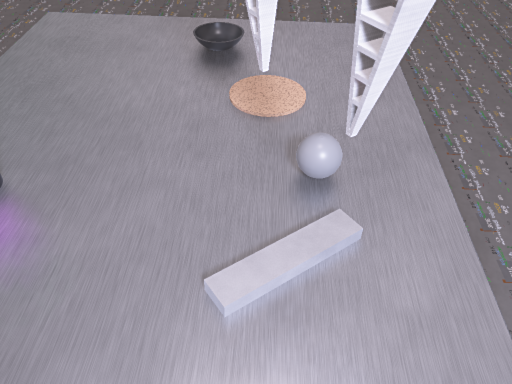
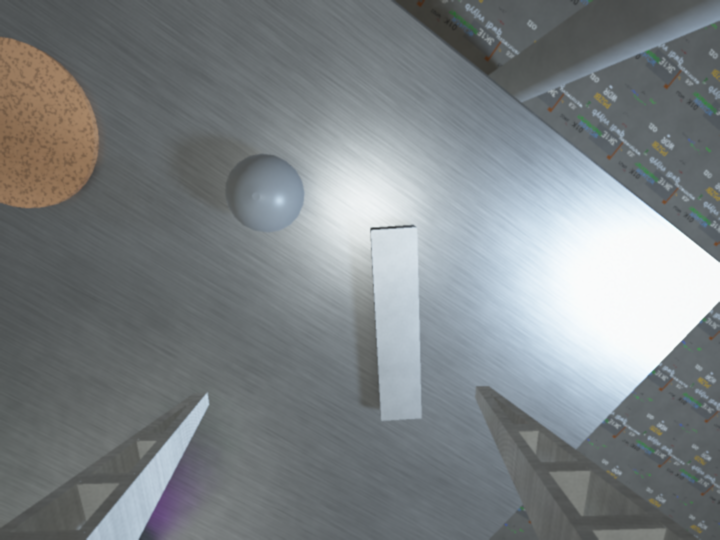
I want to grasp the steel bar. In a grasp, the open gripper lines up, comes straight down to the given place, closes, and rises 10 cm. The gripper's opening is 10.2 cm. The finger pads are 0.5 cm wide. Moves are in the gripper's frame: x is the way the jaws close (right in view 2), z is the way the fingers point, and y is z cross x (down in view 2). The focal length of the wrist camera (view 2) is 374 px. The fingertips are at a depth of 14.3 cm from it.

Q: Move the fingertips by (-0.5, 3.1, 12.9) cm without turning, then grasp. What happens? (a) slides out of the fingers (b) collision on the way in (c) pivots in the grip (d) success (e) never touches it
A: b

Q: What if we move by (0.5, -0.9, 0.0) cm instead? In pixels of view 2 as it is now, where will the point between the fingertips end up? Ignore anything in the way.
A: (353, 374)

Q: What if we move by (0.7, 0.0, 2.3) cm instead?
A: (359, 364)

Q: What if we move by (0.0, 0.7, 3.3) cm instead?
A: (344, 368)

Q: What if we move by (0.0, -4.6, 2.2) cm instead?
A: (340, 265)

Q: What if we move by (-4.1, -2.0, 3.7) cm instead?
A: (255, 312)

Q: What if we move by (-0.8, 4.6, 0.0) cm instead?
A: (326, 493)

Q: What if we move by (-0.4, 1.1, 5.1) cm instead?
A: (338, 357)

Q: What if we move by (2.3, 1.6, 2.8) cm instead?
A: (394, 389)
